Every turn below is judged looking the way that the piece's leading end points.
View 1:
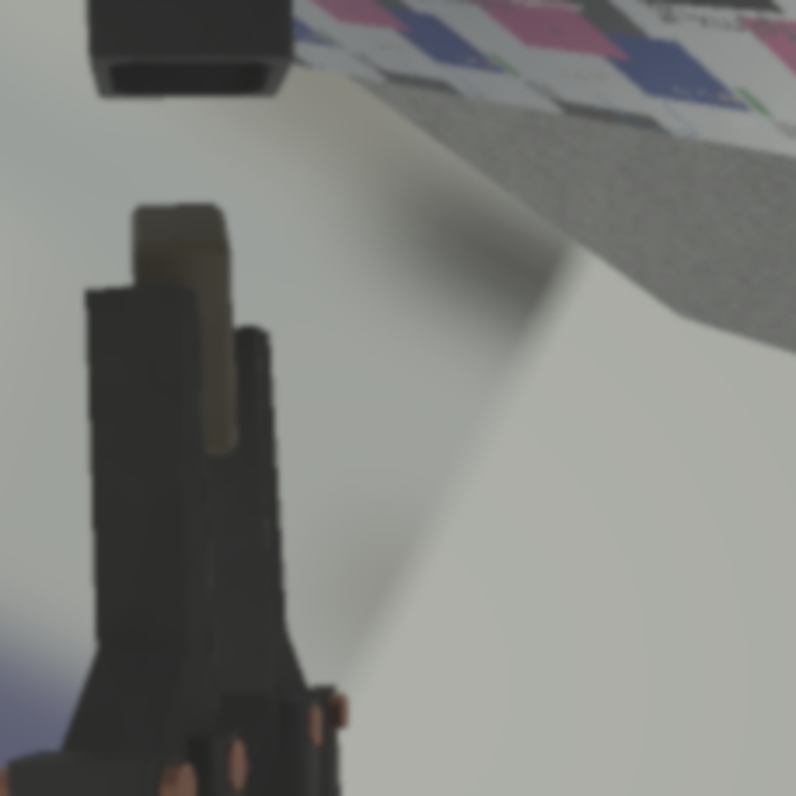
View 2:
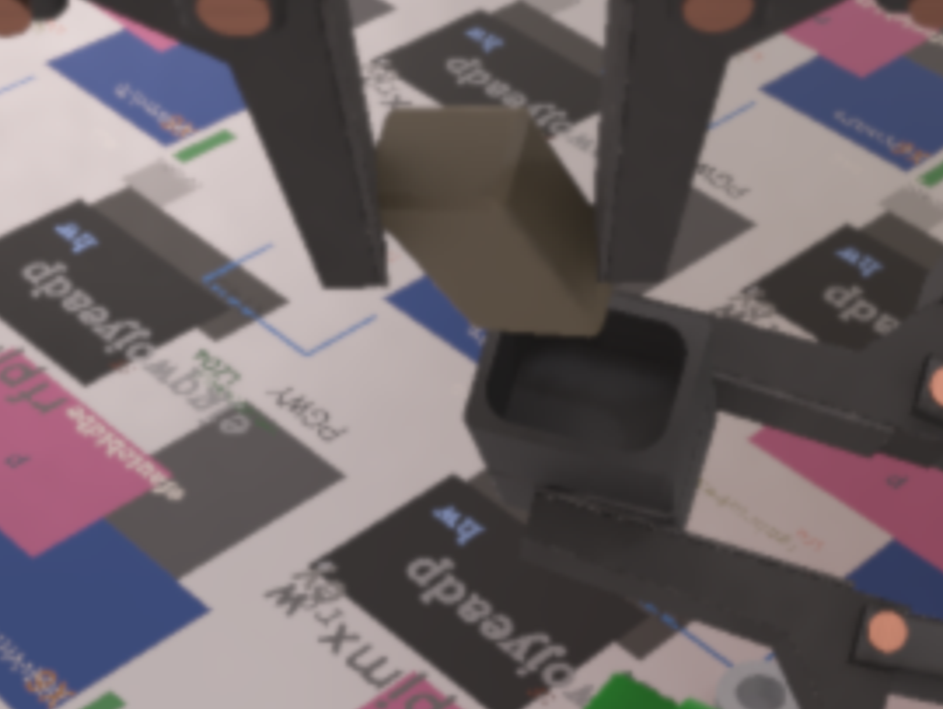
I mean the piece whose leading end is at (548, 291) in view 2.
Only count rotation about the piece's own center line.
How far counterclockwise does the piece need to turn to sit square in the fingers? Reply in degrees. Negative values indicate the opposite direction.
21

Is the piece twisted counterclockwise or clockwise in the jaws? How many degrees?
clockwise, 21 deg
